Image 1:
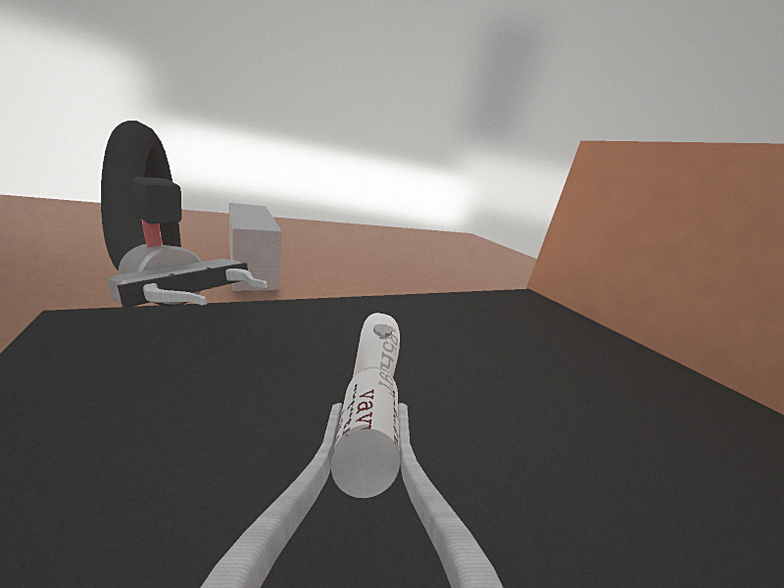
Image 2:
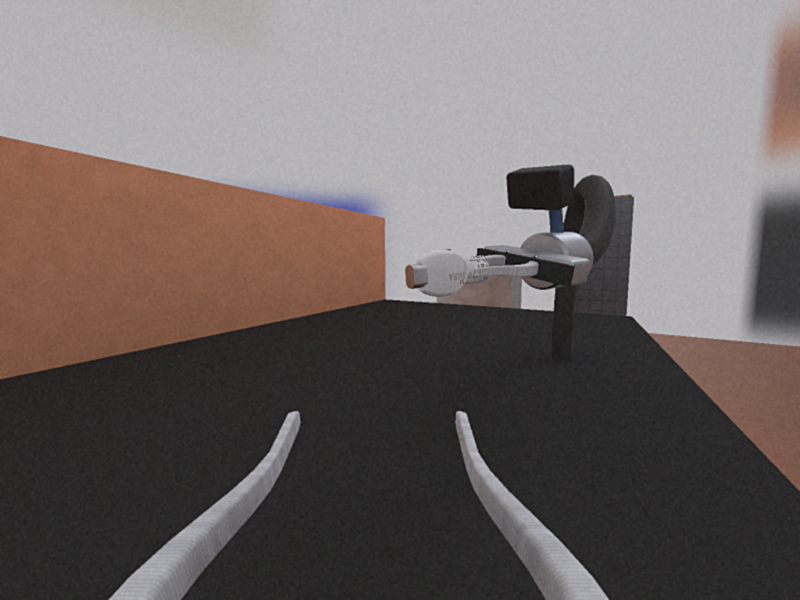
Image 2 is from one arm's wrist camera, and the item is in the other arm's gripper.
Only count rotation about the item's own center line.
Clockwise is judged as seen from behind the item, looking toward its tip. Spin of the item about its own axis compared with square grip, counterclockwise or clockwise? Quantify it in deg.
Clockwise, 11°
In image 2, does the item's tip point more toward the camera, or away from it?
Toward
